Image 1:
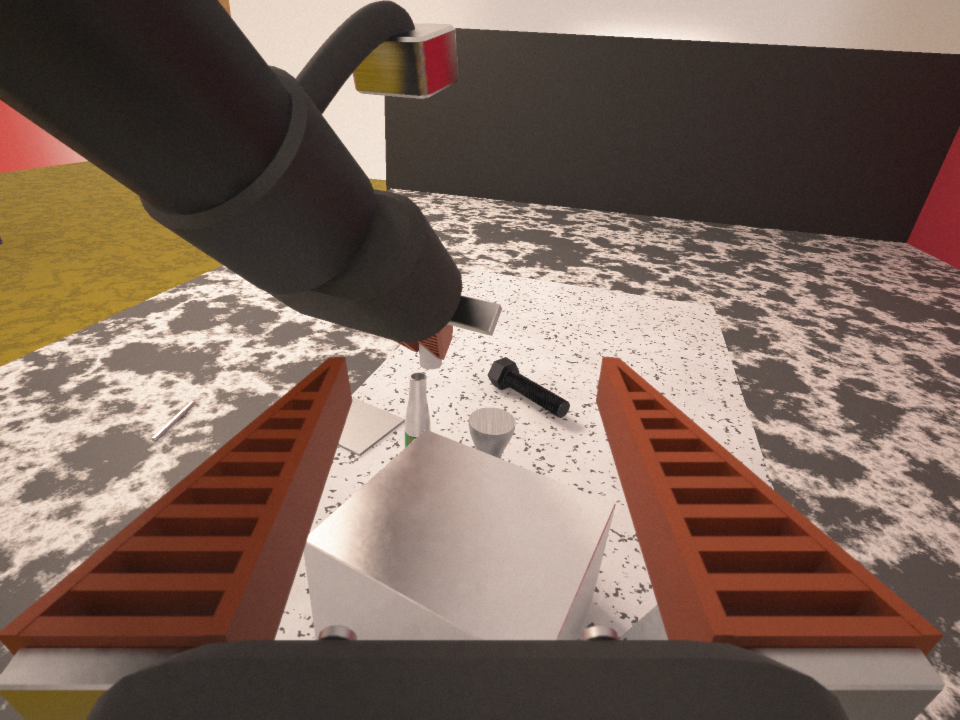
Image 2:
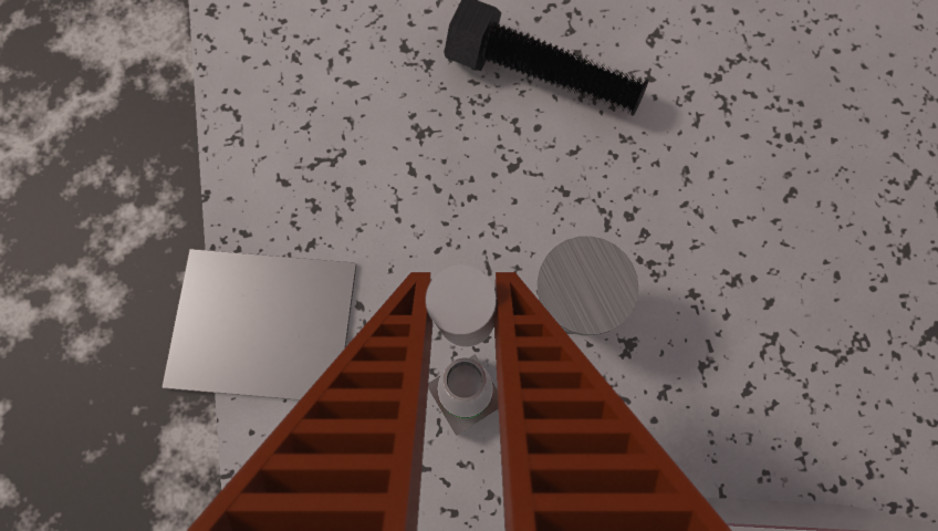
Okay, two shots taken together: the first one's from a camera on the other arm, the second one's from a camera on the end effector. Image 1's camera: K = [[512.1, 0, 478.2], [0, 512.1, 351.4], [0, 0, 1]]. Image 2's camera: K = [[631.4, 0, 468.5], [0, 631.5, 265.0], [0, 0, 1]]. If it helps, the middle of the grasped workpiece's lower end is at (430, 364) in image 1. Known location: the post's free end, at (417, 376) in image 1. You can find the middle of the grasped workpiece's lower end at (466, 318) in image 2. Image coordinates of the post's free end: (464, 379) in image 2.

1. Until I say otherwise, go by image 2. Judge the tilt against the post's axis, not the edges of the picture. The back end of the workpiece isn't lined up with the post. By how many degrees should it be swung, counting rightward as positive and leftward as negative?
+2°

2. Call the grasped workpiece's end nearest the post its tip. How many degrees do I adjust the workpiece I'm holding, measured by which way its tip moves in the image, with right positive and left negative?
-2°

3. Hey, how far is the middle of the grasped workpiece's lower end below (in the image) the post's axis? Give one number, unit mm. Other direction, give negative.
-15.2

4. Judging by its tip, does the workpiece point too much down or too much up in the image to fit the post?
up
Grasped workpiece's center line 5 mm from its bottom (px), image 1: (430, 357)
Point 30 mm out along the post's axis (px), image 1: (418, 333)
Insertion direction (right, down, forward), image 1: [-0.06, 0.88, 0.46]
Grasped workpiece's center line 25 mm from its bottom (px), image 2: (461, 302)
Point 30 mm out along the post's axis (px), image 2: (463, 368)
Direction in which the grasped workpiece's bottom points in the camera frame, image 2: [0.04, 0.21, 0.98]
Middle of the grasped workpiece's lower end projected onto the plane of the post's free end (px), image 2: (466, 319)
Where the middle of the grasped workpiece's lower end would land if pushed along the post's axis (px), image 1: (430, 366)
